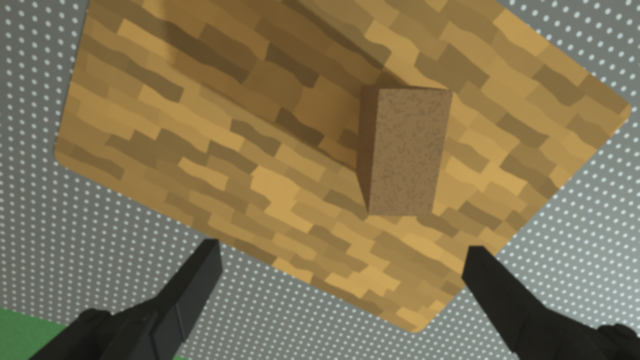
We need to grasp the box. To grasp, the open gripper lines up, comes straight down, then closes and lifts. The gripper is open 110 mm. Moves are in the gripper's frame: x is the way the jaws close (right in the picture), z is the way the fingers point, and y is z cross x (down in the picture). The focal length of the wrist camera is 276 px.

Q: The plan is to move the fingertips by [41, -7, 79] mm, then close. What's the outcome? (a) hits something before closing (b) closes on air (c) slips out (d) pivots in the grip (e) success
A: e
